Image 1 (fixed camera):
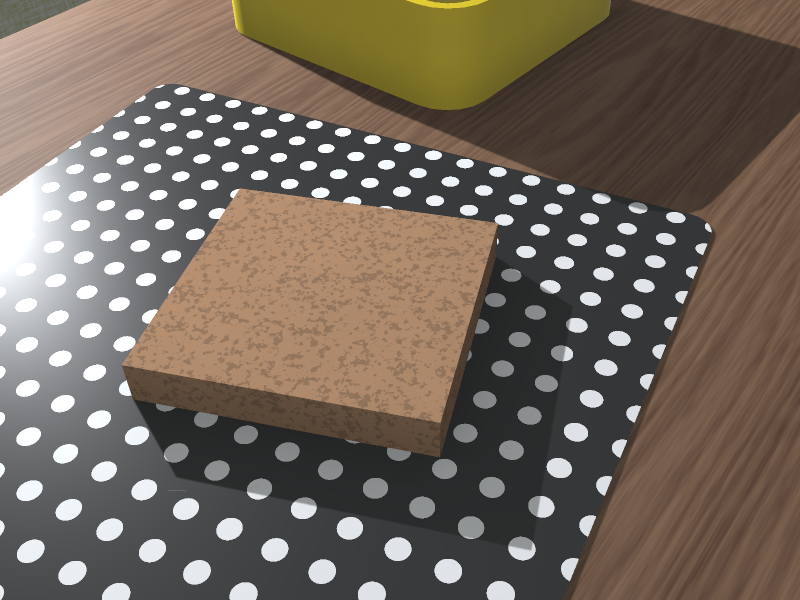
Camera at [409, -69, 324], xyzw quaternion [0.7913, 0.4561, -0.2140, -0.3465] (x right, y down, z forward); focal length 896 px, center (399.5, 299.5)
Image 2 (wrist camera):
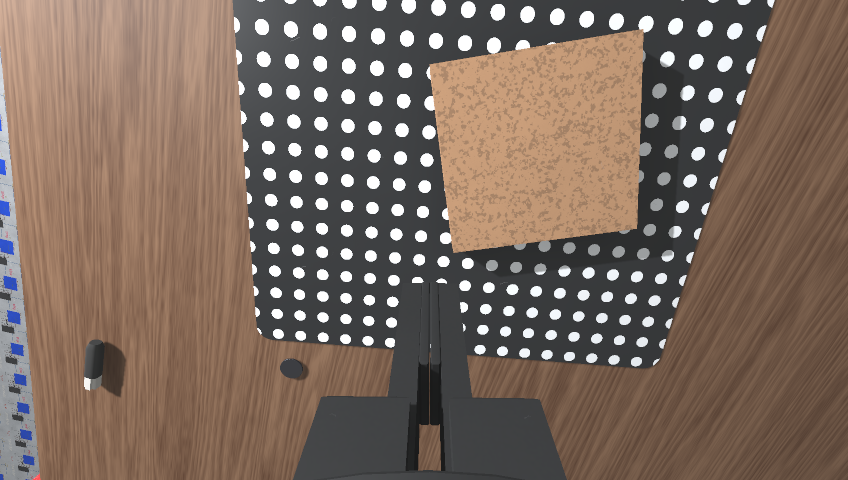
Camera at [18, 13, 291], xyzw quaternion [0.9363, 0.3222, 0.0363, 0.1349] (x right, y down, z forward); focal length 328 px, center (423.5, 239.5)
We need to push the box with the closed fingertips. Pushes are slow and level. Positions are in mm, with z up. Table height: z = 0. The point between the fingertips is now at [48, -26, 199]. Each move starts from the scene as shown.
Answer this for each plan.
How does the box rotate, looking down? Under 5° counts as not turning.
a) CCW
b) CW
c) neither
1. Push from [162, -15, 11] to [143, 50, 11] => a
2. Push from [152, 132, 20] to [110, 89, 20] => c
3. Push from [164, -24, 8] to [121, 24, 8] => c
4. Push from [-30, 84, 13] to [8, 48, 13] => a
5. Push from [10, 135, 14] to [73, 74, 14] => c
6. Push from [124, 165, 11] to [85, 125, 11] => a
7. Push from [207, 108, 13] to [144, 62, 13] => b
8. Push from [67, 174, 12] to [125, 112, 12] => b
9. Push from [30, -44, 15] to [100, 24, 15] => a
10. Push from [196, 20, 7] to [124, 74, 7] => a
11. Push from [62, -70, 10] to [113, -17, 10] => a
